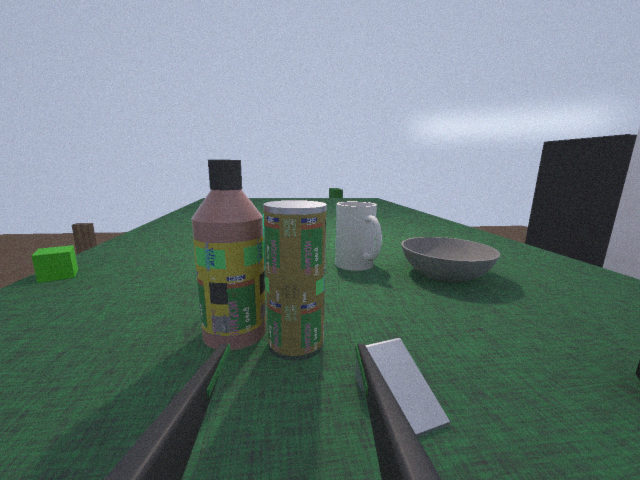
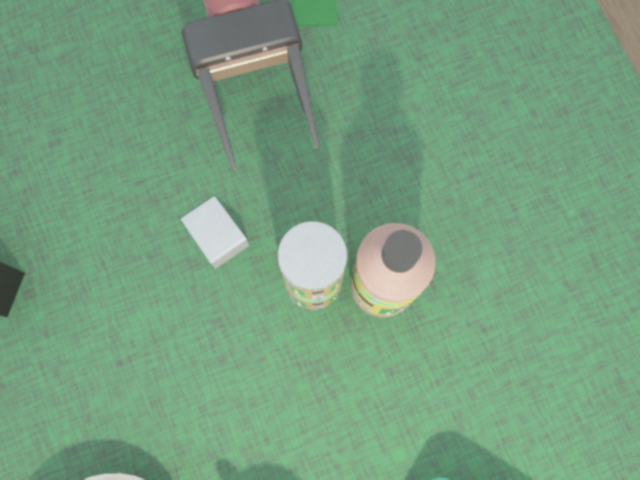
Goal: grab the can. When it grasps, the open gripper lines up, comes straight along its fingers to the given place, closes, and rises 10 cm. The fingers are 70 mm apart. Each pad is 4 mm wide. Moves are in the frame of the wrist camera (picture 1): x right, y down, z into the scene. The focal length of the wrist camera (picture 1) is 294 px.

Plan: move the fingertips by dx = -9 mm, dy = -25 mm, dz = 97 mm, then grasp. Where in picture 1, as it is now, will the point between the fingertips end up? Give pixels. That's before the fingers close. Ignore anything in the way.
[293, 279]

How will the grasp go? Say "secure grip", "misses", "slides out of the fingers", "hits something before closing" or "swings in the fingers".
secure grip

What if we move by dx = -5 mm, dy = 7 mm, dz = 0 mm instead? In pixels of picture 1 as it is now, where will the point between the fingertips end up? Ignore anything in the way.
[283, 358]

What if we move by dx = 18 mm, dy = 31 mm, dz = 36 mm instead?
[323, 372]

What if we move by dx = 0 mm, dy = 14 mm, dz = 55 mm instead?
[299, 337]

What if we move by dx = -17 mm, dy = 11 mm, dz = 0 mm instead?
[263, 365]
